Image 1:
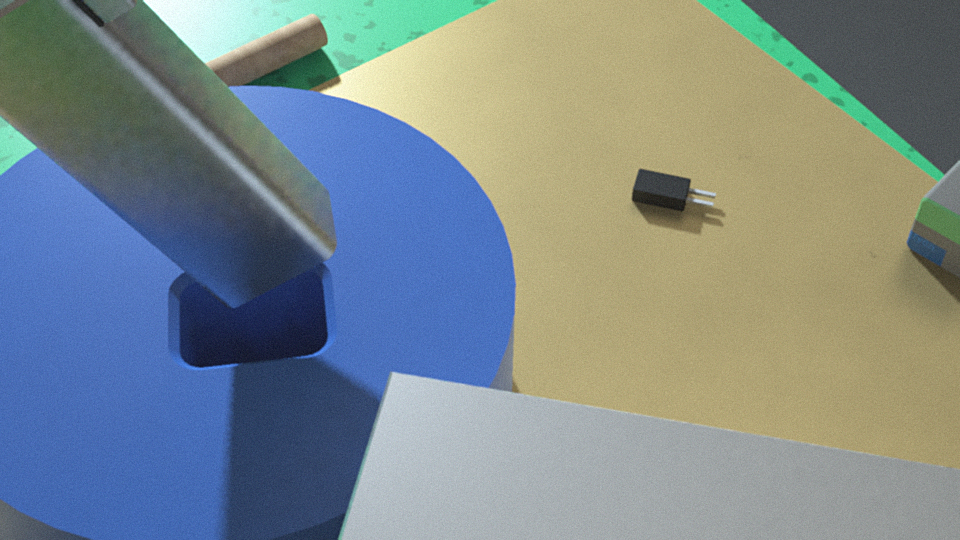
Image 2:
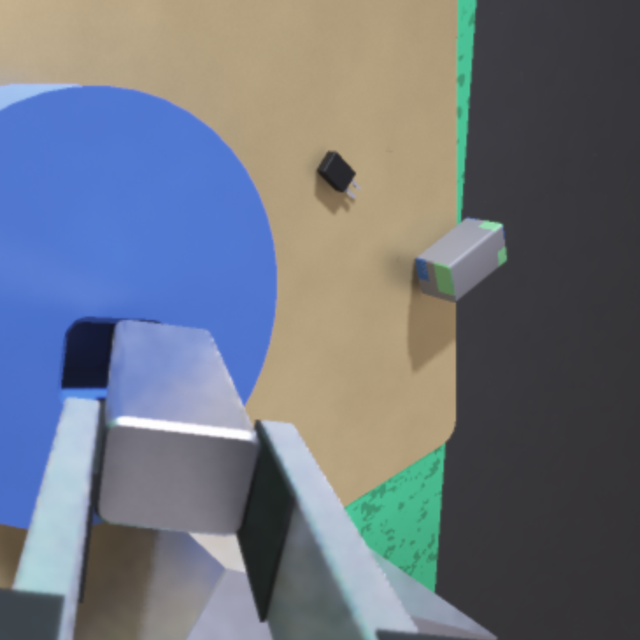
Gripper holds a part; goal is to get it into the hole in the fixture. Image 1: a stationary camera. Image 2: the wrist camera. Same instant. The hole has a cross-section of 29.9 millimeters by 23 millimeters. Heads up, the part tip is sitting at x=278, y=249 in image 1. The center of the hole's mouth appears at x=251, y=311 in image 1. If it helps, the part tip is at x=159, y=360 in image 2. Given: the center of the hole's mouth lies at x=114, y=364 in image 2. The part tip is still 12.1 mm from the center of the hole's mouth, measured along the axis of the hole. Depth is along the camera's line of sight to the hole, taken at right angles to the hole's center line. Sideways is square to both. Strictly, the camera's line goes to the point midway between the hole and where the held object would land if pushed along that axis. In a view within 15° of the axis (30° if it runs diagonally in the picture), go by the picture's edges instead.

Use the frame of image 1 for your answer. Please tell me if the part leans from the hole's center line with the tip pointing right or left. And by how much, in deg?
Right, 28°
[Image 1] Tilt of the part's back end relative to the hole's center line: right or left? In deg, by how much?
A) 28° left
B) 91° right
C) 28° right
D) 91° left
A
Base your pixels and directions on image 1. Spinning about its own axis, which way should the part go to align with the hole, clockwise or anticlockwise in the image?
It should go clockwise.
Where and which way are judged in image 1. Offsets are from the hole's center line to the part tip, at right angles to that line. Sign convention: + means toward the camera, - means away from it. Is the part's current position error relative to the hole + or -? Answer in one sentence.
The error is -.
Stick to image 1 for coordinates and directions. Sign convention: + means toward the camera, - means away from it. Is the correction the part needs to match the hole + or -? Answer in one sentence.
The correction is +.
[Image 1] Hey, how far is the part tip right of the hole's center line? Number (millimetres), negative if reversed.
+7.5
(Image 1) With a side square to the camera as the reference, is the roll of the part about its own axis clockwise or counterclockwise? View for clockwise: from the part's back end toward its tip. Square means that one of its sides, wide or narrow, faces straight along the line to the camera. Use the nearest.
Clockwise
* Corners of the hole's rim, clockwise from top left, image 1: x=177, y=276, x=320, y=261, x=329, y=347, x=178, y=364
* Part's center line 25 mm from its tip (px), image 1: x=203, y=178
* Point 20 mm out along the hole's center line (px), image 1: x=239, y=246
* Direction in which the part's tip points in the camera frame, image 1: [0.47, 0.52, 0.71]
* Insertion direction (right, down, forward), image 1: [0.00, 0.65, 0.76]
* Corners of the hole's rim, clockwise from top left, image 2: x=72, y=323, x=165, y=327, x=151, y=401, x=61, y=403
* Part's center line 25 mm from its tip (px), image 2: x=163, y=386
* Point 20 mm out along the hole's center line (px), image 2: x=148, y=388
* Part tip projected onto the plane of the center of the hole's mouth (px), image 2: x=138, y=347
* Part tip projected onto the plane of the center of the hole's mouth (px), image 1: x=285, y=287
